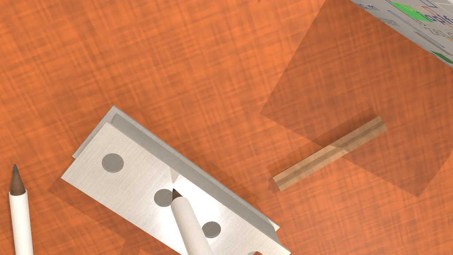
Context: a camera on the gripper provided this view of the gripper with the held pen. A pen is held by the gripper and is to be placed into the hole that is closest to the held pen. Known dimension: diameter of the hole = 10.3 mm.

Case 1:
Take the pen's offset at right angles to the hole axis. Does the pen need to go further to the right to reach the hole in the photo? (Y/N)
N
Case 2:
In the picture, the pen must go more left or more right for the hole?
More left
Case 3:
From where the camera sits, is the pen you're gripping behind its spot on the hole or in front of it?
In front
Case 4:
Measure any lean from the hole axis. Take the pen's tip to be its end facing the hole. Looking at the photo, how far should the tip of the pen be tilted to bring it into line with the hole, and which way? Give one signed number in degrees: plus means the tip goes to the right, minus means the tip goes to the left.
10°
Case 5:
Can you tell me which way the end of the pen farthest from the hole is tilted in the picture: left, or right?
Right
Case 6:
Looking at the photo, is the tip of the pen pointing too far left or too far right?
It's pointing too far left.
